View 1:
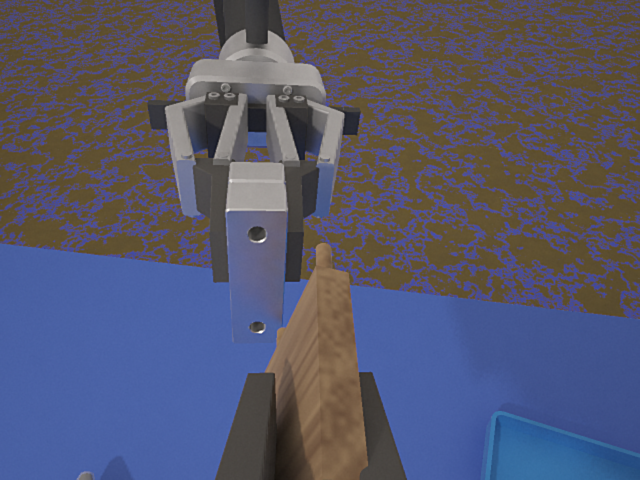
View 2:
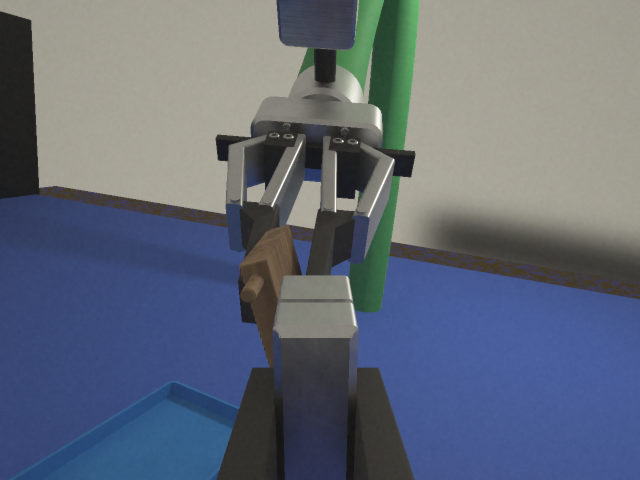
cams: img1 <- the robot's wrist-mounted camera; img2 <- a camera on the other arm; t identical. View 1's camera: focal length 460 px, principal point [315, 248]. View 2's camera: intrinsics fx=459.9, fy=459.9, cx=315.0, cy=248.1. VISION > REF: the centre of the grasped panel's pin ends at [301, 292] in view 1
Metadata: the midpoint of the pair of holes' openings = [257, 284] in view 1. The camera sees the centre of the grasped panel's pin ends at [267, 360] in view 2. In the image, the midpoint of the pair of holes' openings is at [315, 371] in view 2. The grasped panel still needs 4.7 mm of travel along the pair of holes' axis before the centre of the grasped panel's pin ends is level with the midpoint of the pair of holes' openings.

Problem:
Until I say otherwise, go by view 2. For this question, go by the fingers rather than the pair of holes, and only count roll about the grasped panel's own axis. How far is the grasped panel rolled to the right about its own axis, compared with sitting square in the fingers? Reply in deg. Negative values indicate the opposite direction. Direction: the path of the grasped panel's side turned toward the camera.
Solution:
-18.8
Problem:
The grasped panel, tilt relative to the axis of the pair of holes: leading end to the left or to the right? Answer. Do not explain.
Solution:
left
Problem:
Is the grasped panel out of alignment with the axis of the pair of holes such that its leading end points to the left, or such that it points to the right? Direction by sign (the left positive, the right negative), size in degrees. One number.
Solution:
4.6
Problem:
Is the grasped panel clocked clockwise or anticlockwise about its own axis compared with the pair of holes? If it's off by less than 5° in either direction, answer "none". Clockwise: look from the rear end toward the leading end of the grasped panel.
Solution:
clockwise
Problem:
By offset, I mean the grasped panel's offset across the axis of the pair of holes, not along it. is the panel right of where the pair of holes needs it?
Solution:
no
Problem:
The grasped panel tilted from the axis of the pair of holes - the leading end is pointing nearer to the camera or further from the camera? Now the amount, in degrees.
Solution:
nearer, 3.3°
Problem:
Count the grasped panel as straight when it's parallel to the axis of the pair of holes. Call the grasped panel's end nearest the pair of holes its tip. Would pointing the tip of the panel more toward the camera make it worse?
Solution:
Yes
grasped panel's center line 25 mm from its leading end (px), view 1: [301, 356]
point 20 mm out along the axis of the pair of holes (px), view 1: [257, 330]
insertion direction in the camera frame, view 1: [-0.10, -0.63, 0.77]
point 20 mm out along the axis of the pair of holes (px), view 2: [315, 337]
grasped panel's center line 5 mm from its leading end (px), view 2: [270, 352]
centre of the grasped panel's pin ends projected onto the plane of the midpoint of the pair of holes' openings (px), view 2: [265, 369]
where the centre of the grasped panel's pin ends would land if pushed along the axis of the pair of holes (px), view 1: [300, 282]
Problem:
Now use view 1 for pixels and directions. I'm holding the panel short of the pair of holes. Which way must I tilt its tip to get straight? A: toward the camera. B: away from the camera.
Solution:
B
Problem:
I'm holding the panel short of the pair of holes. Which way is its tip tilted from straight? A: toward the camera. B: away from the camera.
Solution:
A
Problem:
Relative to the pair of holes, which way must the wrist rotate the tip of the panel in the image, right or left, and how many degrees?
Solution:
Left, 4.5 degrees
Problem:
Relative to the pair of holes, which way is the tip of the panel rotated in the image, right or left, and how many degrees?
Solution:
Right, 4.5 degrees
